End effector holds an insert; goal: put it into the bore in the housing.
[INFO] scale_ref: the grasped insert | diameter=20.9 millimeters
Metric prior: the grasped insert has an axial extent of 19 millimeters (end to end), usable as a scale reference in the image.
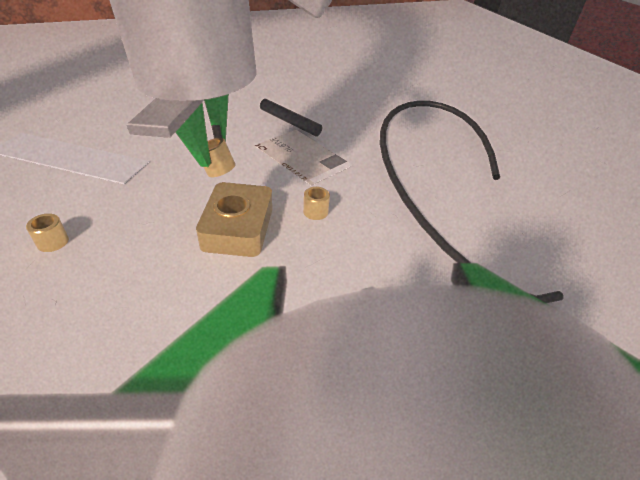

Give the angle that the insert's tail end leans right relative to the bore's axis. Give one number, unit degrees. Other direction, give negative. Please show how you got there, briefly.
Leading end at [221, 169]
10 mm back along its center line: [215, 156]
If it were straight, that would be at [219, 156]
The difference has a component of 4.5 px left
At about 1.51 px/mm, that's 4.5 / 1.51 = 3.0 mm
Its tail end leans asin(3.0 / 10) = 17° that way, so its leading end points right
So: -17
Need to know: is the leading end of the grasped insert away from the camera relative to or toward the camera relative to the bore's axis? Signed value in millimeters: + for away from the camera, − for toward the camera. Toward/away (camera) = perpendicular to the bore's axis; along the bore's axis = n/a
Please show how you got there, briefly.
Leading end at [221, 169], bore at [231, 204]
Gap along the axis ≈ 33.0 mm
Pushed straight in, it lands at [226, 206]
Its miss has a component of 1.5 px toward the camera
Scale that way ≈ 0.82 px/mm
Offset = 1.5 / 0.82 = 1.8 mm
So: -1.8
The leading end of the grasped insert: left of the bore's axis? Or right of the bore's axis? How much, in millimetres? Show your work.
Leading end at [221, 169], bore at [231, 204]
Gap along the axis ≈ 33.0 mm
Pushed straight in, it lands at [226, 206]
Its miss has a component of 6.1 px left
Scale that way ≈ 1.36 px/mm
Offset = 6.1 / 1.36 = 4.5 mm
So: 4.5 mm left
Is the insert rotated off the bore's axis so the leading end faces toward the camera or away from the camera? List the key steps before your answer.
Leading end at [221, 169]
10 mm back along its center line: [215, 156]
If it were straight, that would be at [219, 156]
The difference has a component of 1.4 px away from the camera
At about 0.79 px/mm, that's 1.4 / 0.79 = 1.8 mm
Its tail end leans asin(1.8 / 10) = 10° that way, so its leading end points toward the camera
So: toward
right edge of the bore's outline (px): [246, 203]
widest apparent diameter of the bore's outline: 30 px
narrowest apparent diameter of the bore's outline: 18 px
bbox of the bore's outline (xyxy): [217, 195, 246, 213]
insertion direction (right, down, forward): [-0.06, 0.73, 0.68]
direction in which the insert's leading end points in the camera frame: [0.28, 0.77, 0.58]
